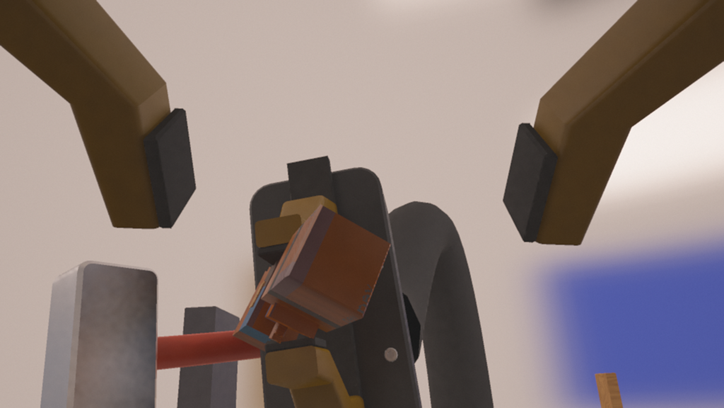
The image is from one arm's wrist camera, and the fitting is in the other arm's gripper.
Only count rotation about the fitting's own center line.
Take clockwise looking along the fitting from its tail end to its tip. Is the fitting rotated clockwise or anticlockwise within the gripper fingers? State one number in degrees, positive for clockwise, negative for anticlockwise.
-31
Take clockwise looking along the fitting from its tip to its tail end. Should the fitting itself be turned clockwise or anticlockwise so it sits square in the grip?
anticlockwise
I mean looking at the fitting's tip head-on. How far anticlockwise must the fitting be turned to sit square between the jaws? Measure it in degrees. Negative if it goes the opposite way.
31
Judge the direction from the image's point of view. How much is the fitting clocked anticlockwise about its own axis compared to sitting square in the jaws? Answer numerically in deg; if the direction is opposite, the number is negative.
-31
